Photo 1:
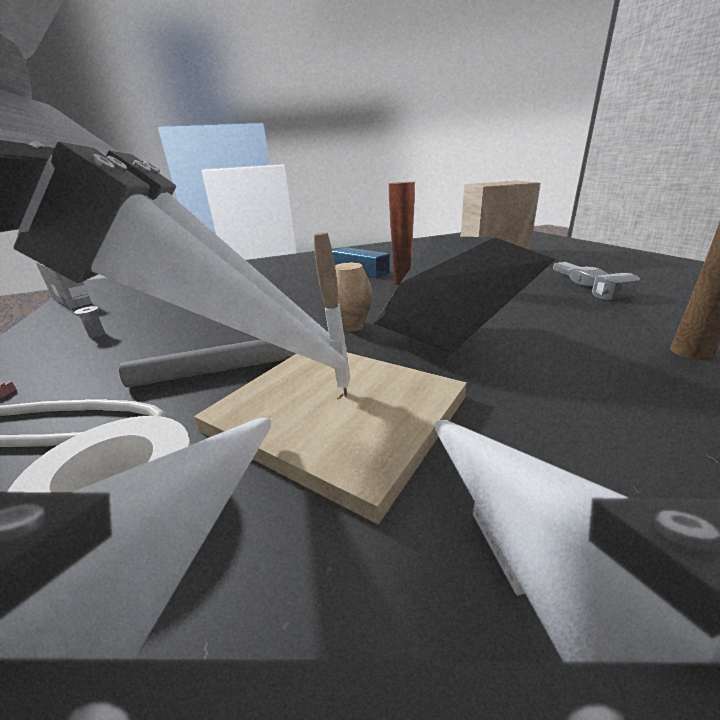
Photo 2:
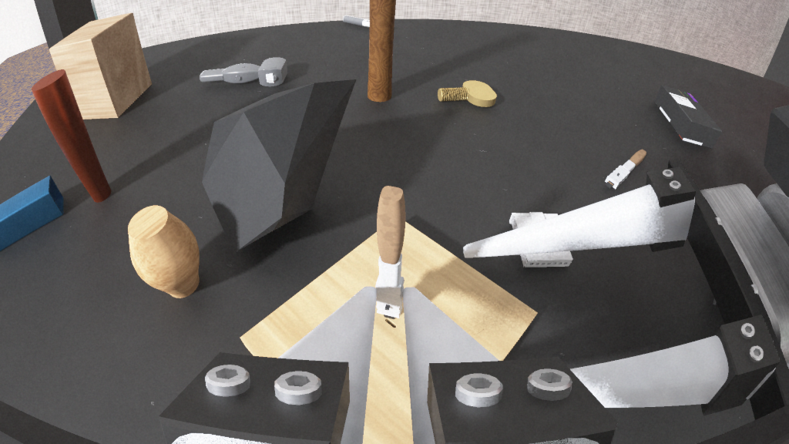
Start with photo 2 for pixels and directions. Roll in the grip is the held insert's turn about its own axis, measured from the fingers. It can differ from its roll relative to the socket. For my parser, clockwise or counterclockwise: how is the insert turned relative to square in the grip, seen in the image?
clockwise

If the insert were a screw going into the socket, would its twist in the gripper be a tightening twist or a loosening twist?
It would be a tightening twist of 14 degrees.

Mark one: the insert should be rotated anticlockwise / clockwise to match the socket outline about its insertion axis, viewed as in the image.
clockwise

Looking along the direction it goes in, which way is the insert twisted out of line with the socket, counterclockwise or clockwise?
It's twisted 28° counterclockwise out of line.

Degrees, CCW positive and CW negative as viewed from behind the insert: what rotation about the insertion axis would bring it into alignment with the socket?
-28°

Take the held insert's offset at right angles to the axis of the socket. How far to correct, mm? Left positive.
-1 mm

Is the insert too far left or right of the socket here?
left

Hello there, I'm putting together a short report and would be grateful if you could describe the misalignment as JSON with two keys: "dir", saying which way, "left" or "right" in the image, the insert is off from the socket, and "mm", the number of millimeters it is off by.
{"dir": "left", "mm": 1}

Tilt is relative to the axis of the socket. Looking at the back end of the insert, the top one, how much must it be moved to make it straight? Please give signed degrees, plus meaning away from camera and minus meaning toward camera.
+3°

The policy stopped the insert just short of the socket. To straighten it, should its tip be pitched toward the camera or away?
Its tip should be pitched toward the camera.

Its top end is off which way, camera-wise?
Toward the camera.

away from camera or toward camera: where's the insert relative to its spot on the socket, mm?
away from camera, 2 mm
